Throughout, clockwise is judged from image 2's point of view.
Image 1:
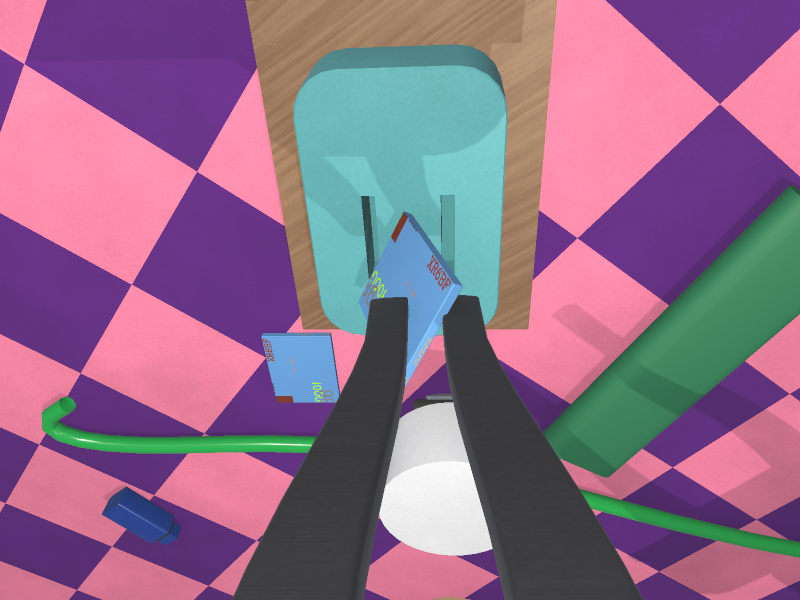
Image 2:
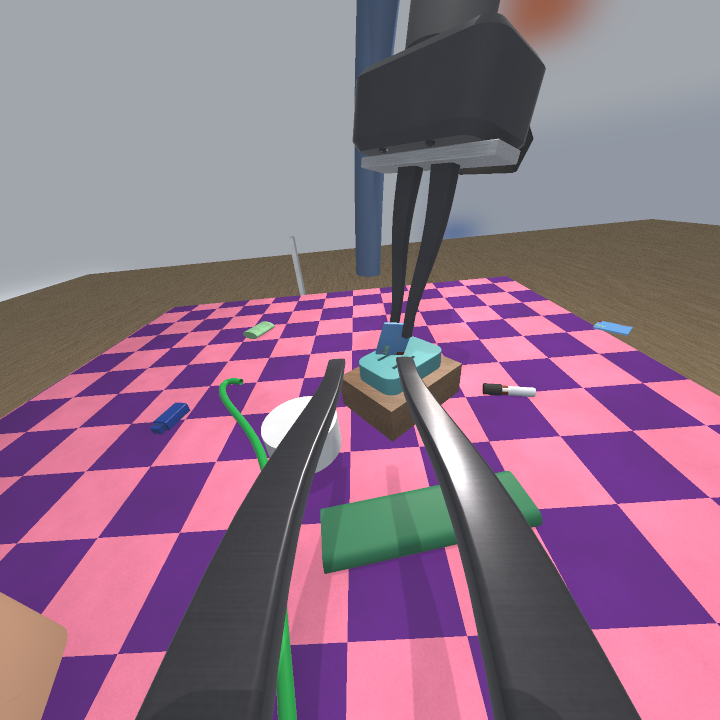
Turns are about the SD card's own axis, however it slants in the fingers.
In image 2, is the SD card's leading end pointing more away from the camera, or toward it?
Away
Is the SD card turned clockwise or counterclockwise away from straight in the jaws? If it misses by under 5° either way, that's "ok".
Clockwise
